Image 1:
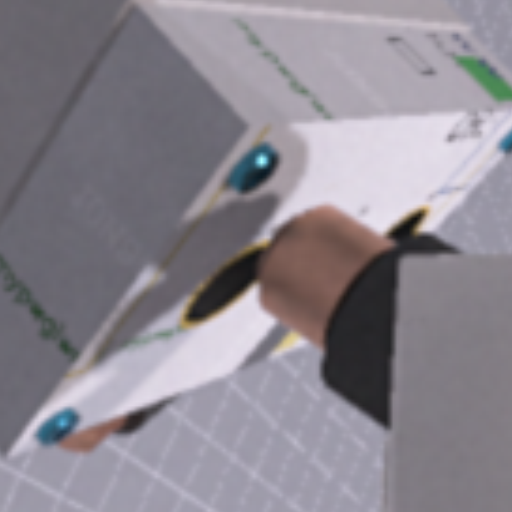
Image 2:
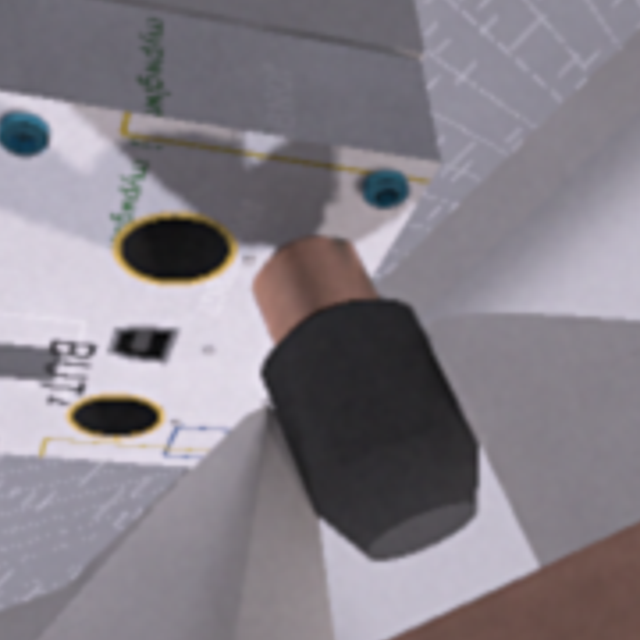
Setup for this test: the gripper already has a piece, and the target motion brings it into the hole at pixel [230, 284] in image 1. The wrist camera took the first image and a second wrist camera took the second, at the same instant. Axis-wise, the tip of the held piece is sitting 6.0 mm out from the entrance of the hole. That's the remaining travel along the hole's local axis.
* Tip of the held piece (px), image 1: [286, 250]
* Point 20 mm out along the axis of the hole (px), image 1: [329, 397]
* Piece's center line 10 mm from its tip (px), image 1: [352, 294]
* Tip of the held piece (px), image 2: [299, 260]
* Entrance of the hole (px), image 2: [175, 250]
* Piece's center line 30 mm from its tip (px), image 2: [390, 463]
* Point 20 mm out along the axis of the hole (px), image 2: [176, 378]
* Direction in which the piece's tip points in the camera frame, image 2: [-0.34, -0.79, 0.51]
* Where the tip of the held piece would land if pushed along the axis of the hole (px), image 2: [295, 223]
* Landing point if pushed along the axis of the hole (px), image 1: [253, 213]
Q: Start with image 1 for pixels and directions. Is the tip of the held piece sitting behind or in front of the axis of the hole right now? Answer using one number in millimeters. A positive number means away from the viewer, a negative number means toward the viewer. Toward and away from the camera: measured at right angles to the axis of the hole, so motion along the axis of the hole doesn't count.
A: -15.0
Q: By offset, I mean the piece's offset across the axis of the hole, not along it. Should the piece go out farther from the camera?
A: Yes
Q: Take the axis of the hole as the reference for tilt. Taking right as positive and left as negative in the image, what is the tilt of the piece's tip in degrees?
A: -13°
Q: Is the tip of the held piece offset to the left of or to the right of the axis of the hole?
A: Right
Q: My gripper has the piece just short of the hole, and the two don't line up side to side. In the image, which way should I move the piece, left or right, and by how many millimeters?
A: Left, 8.0 mm
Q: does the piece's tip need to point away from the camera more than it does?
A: no
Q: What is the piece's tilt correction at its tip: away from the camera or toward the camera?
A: The tip needs 11° toward the camera.
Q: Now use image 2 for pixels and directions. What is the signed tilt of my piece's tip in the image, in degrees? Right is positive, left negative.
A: -16°
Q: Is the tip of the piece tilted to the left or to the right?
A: The tip is tilted to the left.
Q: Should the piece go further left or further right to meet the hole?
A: left
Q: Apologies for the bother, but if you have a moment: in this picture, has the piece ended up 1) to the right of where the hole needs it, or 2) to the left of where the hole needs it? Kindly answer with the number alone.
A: 1
